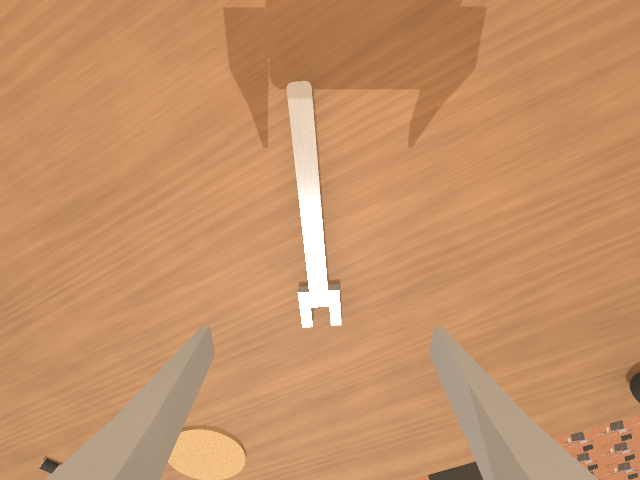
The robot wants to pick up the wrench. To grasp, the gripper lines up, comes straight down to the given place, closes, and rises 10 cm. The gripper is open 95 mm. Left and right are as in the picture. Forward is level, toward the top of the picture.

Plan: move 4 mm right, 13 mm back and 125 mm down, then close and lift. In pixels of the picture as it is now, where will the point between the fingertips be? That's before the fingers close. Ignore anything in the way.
(326, 248)

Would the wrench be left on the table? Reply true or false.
false
